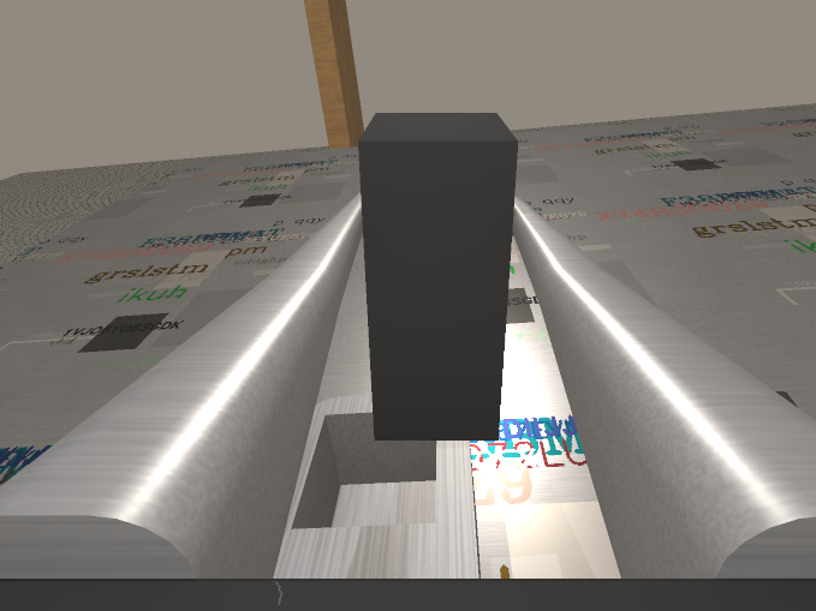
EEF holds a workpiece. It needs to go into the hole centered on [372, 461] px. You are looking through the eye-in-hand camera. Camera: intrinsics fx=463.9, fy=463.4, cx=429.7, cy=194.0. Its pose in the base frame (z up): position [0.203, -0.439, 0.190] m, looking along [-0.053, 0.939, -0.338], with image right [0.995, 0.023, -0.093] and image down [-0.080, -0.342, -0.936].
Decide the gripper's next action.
Swing the workpiece's back end 5 degrees left, pivoting on its leading end. Shift the workpiece 2.50 cm left and 2.00 cm closer to the camera. Then slide it straight in.
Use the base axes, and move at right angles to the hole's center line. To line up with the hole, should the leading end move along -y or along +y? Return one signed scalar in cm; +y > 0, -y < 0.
-2.43
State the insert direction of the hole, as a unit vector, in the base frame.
[0.00, 0.00, -1.00]
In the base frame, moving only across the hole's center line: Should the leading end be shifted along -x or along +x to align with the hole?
-x
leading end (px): [435, 394]
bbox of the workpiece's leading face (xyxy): [374, 357, 498, 440]
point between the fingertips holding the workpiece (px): [436, 194]
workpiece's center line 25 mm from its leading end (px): [435, 338]
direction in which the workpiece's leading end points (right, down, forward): [0.00, 0.94, 0.34]
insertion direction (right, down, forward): [0.09, 0.94, 0.34]
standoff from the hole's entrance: 0.38 cm
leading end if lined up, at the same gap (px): [371, 453]
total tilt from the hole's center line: 5 degrees
